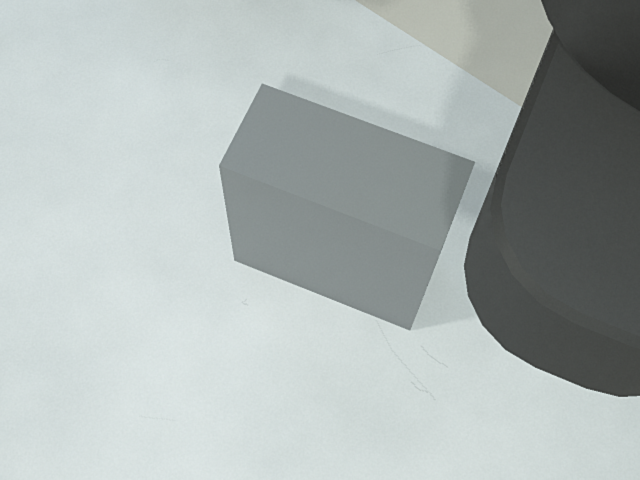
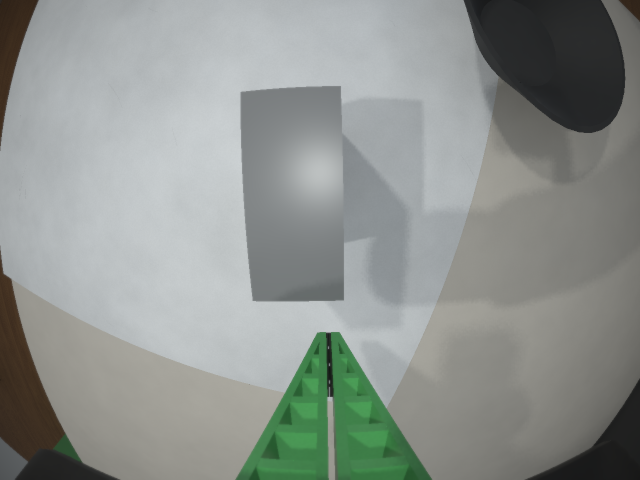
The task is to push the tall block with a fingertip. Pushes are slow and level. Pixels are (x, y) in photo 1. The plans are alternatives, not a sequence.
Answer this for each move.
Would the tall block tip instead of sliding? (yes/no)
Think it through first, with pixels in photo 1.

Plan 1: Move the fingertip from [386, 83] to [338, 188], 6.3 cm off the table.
Center of mass: [341, 216]
The push is 6.3 cm up, and the edge of the base is 1.5 cm past the center of mass.
Tipping takes table friction over about 0.2, and most tables have more.
Answer: yes

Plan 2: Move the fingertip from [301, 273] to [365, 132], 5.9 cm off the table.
Center of mass: [341, 216]
The push is 5.9 cm up, and the edge of the base is 1.5 cm past the center of mass.
Tipping takes table friction over about 0.3, and most tables have more.
Answer: yes
